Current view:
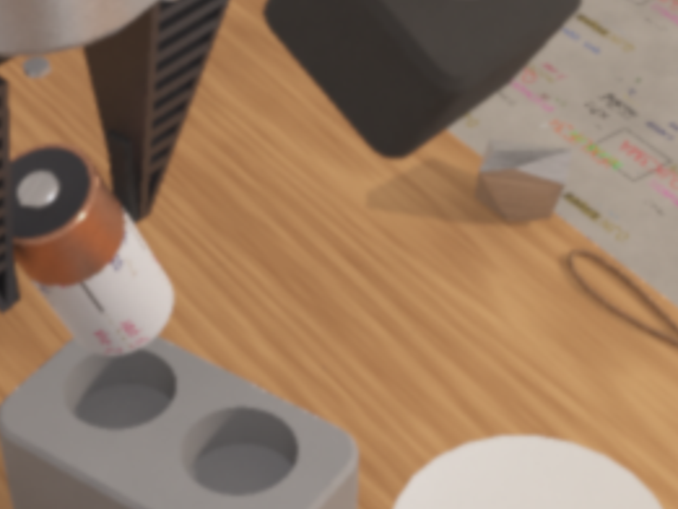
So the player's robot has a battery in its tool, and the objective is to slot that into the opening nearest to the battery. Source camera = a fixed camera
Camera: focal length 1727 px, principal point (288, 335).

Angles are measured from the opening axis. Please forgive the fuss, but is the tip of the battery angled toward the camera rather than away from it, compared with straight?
No
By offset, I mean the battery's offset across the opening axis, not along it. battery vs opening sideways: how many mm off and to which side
3 mm, right
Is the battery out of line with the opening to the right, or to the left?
right
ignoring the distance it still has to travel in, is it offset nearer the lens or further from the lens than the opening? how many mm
further from the lens, 7 mm
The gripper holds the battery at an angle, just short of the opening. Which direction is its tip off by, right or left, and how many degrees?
Right, 17 degrees
